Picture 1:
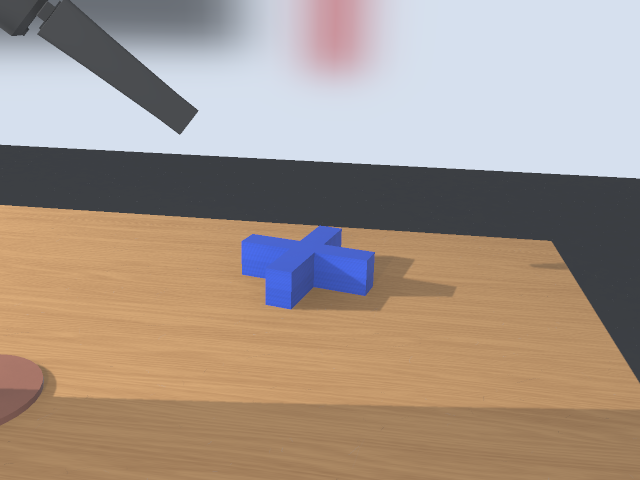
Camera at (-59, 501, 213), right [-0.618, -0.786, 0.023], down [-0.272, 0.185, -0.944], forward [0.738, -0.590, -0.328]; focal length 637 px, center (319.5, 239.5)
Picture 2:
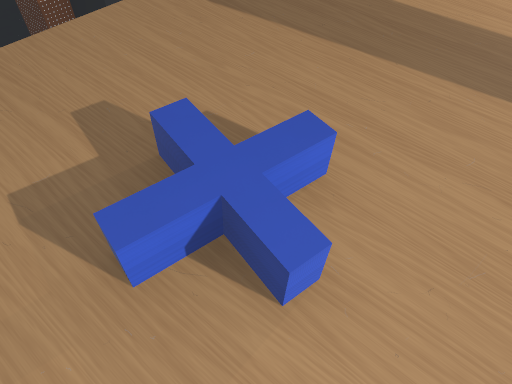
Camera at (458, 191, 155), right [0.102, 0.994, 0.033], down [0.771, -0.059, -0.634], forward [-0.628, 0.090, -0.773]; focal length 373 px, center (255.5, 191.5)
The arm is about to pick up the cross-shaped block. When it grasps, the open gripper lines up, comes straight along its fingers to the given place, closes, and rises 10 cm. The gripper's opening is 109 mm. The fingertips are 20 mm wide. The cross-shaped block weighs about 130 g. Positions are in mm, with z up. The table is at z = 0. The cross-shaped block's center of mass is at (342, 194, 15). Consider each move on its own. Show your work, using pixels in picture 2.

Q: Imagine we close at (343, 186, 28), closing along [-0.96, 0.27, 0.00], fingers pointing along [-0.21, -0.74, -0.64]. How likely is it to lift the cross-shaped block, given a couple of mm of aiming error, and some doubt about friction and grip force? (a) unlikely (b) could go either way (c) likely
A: Open fingertips: (172, 284) and (235, 102)
Their height above the table: 28 mm
Way in: clear.
The fingers overlap it by 17 mm from their tips.
They meet a corner or a slope.
That's too steep for friction to hold.
Answer: a

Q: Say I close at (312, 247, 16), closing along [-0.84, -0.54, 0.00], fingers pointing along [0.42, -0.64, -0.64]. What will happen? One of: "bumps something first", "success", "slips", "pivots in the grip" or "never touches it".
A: Open fingertips: (259, 92) and (403, 203)
Their height above the table: 16 mm
Way in: clear.
The fingers overlap it by 6 mm from their tips.
Width at the pads: 21 mm
Once gripped, the pads press on it head-on.
Weight: about 130 g
Center of mass: (228, 190)
The pads can hold that.
Answer: success
